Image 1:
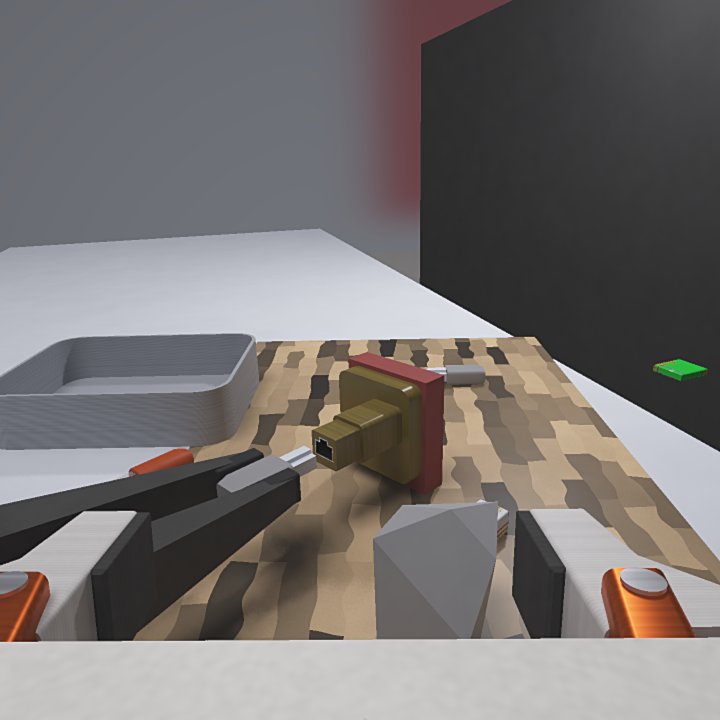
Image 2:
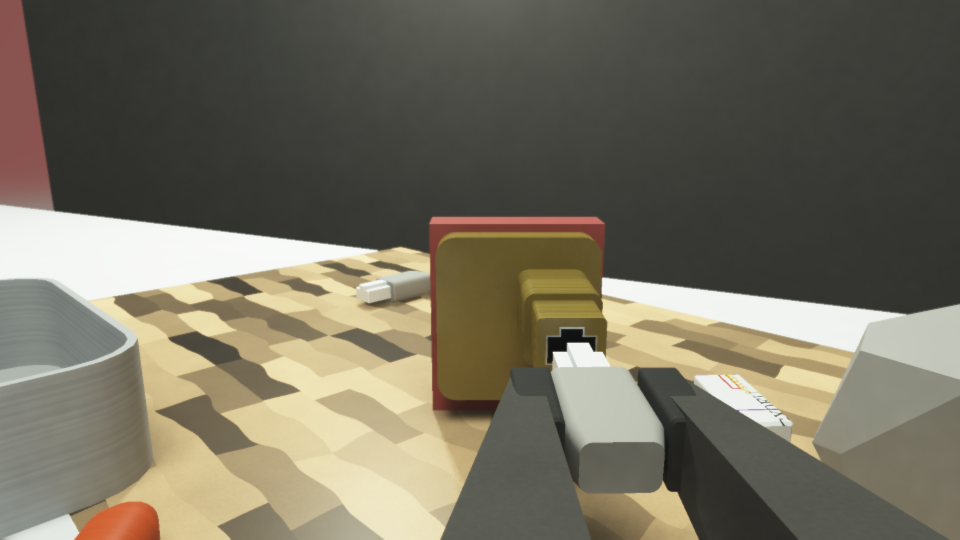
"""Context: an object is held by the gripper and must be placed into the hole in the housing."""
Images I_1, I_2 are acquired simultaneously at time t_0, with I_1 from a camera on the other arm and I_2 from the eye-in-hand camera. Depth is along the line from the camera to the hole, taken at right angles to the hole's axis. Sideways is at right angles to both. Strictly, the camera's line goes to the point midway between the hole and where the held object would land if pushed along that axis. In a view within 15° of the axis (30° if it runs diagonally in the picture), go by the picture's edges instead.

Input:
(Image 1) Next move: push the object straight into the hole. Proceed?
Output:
Yes. It's lined up and straight, so slide it straight in.
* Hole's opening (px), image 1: (324, 450)
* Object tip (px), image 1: (308, 457)
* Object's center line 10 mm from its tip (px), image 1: (292, 465)
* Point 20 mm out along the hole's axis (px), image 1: (291, 466)
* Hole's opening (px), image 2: (571, 350)
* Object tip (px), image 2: (576, 364)
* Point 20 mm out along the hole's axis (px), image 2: (584, 382)
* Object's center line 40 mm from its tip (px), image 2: (614, 452)
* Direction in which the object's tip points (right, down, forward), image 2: [-0.02, -0.24, 0.97]
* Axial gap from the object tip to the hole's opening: 9 mm
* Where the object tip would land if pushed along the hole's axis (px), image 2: (571, 350)
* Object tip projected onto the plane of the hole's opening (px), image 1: (323, 450)
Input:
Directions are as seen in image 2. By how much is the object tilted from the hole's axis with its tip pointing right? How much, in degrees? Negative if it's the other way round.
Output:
0
